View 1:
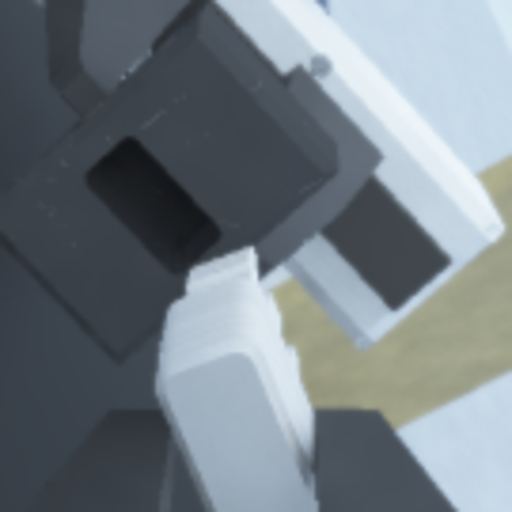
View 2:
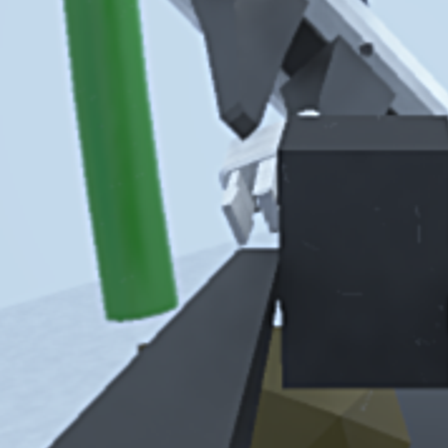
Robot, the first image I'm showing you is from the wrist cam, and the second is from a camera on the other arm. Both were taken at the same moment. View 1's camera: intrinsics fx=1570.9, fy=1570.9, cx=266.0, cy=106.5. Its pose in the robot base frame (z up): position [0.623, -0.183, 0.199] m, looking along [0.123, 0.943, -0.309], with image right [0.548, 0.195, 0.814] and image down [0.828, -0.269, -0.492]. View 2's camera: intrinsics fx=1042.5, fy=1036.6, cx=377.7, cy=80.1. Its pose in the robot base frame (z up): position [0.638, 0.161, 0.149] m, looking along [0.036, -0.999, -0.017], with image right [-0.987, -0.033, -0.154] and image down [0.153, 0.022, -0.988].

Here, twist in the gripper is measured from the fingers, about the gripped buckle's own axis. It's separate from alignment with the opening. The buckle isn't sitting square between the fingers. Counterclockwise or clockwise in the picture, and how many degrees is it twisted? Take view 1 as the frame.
Counterclockwise, 21.5°

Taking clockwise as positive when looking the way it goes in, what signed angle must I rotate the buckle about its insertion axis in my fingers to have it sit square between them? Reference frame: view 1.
21.5°

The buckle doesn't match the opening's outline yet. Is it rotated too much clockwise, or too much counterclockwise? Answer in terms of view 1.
It's rotated too much clockwise.

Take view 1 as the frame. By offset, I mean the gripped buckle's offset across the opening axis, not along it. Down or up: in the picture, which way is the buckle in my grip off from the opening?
down

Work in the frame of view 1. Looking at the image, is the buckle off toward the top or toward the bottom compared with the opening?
It's off toward the bottom of the image.

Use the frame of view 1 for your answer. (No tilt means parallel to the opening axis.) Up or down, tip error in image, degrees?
Up 2.4°

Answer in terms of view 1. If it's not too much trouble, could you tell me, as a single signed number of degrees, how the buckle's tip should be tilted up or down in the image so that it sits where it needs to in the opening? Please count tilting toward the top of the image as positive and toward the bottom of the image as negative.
-2.4°
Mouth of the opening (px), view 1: (153, 206)
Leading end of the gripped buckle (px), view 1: (243, 313)
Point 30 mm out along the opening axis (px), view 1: (126, 270)
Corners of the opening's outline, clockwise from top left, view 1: (79, 178), (130, 131), (226, 234), (175, 279)
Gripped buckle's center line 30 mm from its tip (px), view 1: (240, 412)
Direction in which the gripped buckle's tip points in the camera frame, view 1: [0.00, -0.20, 0.98]
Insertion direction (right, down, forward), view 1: [0.02, -0.16, 0.99]
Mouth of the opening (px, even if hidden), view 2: (365, 227)
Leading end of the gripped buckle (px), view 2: (270, 211)
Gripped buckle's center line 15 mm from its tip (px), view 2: (275, 183)
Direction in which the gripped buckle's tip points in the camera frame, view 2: [0.05, 0.22, -0.97]
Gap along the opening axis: 6 mm
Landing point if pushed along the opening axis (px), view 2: (266, 224)
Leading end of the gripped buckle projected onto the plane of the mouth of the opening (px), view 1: (245, 299)
